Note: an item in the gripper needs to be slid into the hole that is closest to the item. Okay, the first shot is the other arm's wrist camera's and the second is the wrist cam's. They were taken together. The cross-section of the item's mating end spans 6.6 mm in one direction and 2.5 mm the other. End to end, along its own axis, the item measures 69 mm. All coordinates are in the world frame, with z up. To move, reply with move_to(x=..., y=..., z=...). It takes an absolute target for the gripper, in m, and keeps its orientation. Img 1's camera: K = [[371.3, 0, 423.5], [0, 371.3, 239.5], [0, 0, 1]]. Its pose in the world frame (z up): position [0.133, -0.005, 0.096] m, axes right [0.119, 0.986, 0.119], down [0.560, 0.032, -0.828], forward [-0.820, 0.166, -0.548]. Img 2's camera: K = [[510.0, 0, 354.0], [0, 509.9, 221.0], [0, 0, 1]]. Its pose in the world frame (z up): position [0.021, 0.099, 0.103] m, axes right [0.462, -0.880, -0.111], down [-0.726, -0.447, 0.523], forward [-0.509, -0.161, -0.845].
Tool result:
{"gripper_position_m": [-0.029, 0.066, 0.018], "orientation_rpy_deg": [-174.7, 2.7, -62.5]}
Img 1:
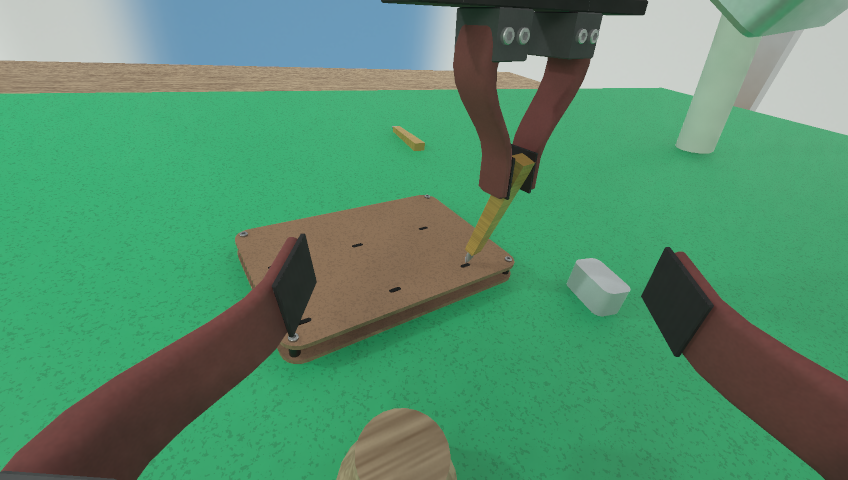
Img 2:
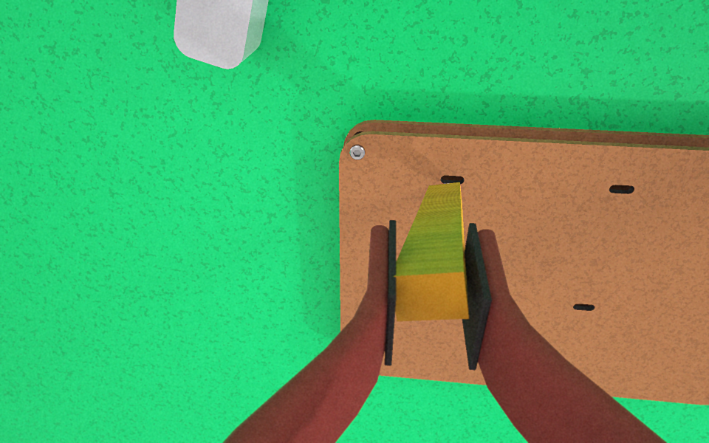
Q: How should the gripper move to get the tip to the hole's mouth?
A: move_to(x=-0.027, y=0.065, z=0.017)
